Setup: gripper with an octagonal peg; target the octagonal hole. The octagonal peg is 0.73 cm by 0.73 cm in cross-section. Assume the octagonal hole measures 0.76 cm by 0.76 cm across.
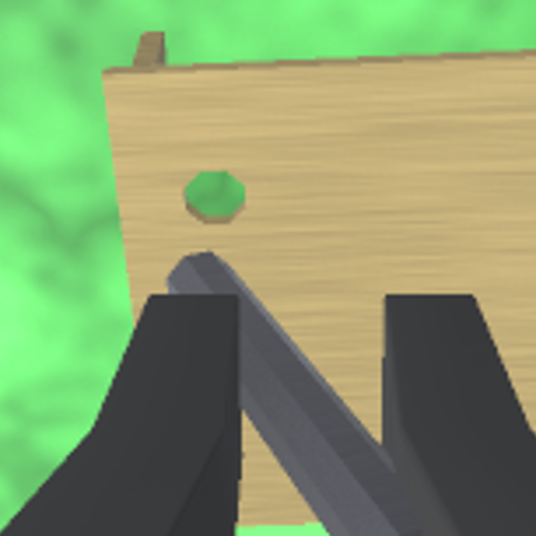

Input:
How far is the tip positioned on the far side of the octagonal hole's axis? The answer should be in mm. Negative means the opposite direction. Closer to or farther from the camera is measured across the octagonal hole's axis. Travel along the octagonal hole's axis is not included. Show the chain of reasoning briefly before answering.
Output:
Tip at [199, 283], octagonal hole at [214, 197]
Gap along the axis ≈ 19.4 mm
Pushed straight in, it lands at [211, 195]
Its miss has a component of 1.9 px nearer to the camera
Scale that way ≈ 6.93 px/mm
Offset = 1.9 / 6.93 = 0.3 mm
=> -0.3

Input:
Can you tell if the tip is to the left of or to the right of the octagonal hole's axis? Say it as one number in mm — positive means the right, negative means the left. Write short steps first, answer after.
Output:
Tip at [199, 283], octagonal hole at [214, 197]
Gap along the axis ≈ 19.4 mm
Pushed straight in, it lands at [211, 195]
Its miss has a component of 4.2 px to the left
Scale that way ≈ 8.03 px/mm
Offset = 4.2 / 8.03 = 0.5 mm
=> -0.5

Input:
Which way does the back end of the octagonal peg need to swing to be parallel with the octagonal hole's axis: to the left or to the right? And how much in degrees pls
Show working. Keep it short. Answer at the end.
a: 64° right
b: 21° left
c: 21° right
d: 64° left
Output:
Tip at [199, 283]
30 mm back along its center line: [299, 415]
If it were straight, that would be at [173, 468]
The difference has a component of 117.3 px to the right
At about 10.92 px/mm, that's 117.3 / 10.92 = 10.7 mm
Its back end leans asin(10.7 / 30) = 21° that way, so its tip points to the left
=> b

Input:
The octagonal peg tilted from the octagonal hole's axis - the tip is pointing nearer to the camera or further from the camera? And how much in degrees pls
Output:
12° further

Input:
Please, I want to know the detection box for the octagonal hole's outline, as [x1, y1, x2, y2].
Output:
[183, 170, 245, 224]

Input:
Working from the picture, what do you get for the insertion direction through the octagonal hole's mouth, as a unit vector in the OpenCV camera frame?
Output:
[0.00, -0.44, 0.90]

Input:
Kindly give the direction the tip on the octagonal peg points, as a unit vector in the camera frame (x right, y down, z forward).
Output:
[-0.38, -0.28, 0.88]

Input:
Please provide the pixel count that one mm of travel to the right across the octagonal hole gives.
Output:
8.0

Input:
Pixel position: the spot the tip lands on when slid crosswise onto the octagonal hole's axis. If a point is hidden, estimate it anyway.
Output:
[203, 285]
